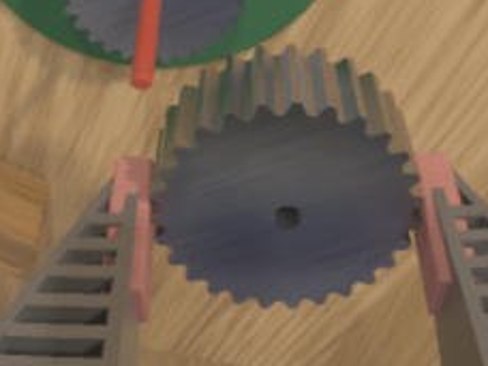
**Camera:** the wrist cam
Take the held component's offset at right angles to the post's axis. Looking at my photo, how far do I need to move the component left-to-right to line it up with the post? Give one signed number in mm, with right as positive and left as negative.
-29.8 mm

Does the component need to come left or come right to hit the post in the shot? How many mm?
Left, 29.8 mm

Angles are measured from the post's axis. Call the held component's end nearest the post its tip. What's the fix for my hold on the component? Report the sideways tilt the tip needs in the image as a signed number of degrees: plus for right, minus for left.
-2°

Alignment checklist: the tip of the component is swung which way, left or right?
right

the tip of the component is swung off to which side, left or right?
right

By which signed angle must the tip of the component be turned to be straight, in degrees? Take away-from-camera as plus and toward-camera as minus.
-9°

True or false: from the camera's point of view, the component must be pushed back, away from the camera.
True

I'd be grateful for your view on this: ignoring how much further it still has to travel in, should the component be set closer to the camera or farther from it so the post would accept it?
farther

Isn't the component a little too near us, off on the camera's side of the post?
Yes
